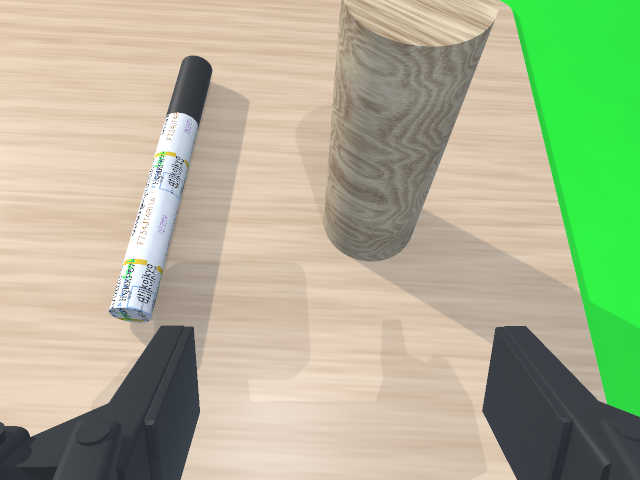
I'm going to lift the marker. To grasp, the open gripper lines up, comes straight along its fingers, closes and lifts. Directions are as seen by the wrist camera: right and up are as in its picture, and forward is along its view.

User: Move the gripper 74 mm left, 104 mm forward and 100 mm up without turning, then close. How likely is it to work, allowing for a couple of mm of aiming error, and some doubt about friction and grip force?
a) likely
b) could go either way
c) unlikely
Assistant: c
